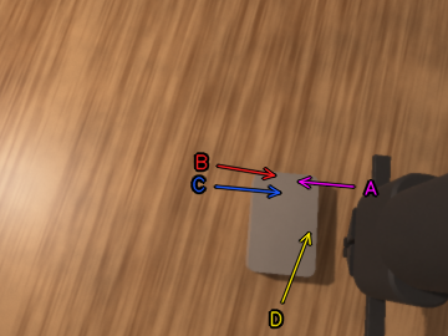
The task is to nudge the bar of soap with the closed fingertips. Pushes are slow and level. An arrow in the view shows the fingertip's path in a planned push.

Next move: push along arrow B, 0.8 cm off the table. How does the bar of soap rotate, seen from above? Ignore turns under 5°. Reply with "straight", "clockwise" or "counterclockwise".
clockwise
